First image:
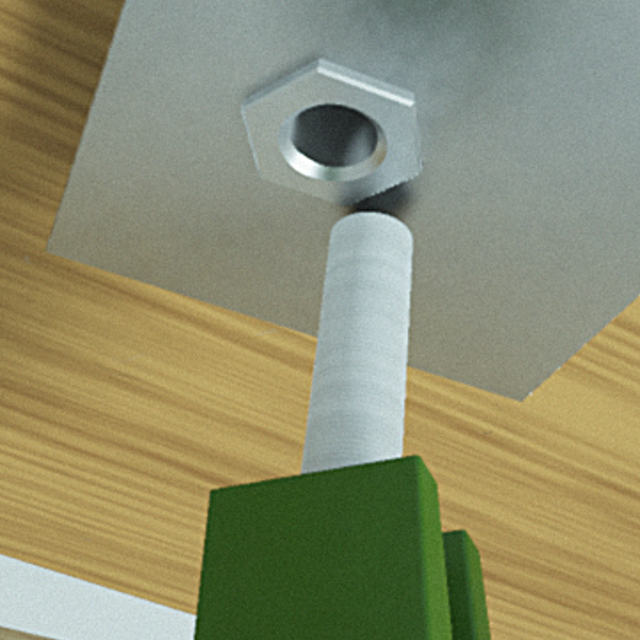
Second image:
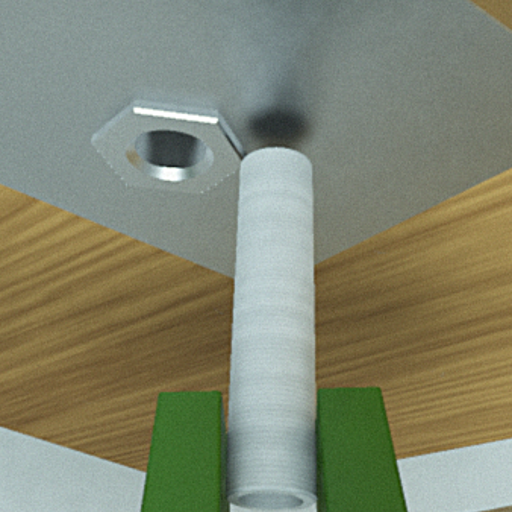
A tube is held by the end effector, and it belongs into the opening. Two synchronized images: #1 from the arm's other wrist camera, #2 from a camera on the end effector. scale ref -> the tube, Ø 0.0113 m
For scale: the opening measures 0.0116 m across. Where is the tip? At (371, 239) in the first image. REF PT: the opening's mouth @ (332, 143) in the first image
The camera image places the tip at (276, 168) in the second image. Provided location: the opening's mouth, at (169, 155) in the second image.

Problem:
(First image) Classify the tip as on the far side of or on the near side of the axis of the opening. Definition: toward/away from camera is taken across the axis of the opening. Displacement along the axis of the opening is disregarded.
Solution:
far side
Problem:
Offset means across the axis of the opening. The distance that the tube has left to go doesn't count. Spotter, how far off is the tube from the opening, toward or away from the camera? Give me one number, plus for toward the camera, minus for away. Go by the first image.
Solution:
-15.9 mm
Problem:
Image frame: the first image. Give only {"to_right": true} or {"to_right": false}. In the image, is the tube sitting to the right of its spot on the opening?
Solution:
{"to_right": true}
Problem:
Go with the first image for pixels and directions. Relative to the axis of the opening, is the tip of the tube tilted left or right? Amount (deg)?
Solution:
0°
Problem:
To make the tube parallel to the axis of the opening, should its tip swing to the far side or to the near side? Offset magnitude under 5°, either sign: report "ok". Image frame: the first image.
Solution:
ok
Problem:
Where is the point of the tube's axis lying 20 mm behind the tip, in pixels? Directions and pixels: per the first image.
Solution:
(360, 366)
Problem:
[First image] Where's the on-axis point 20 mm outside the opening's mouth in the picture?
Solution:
(315, 267)
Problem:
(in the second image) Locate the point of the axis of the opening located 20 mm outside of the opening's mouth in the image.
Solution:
(155, 270)
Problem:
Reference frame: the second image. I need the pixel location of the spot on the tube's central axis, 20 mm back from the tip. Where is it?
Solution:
(274, 286)
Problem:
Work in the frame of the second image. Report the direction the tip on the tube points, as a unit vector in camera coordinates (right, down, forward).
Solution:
[0.04, -0.77, 0.63]
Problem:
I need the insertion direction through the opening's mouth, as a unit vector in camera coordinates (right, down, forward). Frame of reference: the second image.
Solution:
[0.05, -0.77, 0.63]
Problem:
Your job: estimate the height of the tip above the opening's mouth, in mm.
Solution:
1.9
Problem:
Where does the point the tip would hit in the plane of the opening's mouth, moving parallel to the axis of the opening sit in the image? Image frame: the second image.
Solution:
(276, 158)
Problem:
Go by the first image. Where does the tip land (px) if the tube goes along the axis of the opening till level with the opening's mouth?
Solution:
(372, 228)
